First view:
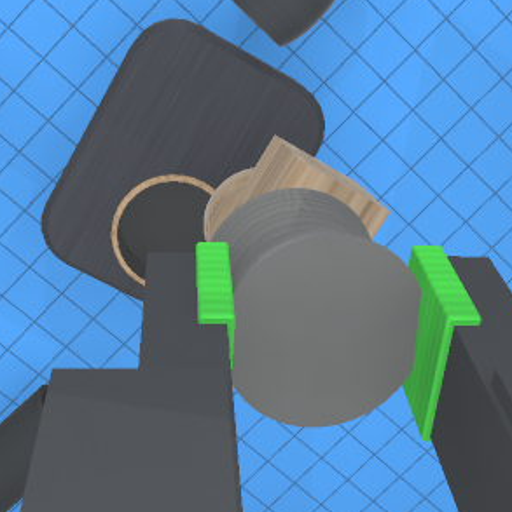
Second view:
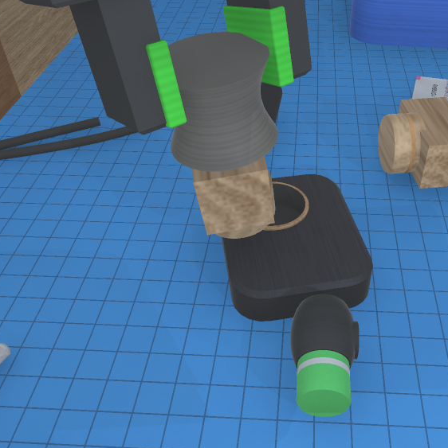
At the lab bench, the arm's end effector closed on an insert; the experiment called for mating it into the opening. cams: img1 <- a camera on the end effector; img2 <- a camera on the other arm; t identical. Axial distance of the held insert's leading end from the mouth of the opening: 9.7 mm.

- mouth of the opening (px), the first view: (173, 235)
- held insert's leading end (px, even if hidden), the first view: (259, 220)
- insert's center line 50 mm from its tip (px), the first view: (309, 305)
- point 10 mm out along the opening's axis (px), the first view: (173, 248)
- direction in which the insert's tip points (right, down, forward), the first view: [-0.17, -0.26, 0.95]
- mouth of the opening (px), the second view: (271, 203)
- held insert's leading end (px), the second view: (239, 214)
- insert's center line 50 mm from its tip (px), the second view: (215, 94)
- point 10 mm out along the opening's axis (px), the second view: (270, 184)
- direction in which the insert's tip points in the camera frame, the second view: [0.09, 0.69, 0.72]
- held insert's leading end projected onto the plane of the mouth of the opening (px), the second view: (240, 233)
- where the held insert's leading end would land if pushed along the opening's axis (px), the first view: (255, 209)

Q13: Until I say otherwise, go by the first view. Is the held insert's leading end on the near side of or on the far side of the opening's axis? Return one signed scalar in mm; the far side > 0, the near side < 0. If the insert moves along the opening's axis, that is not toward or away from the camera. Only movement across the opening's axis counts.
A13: -4.4

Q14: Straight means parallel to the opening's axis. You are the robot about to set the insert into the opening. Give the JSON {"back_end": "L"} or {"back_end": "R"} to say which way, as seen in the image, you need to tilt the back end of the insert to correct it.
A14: {"back_end": "L"}

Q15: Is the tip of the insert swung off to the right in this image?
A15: No.

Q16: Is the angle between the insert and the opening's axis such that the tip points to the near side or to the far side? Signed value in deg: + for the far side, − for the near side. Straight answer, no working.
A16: -2

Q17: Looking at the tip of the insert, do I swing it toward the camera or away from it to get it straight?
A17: Away

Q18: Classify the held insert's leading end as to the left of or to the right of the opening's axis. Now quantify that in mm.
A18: right, 21.6 mm
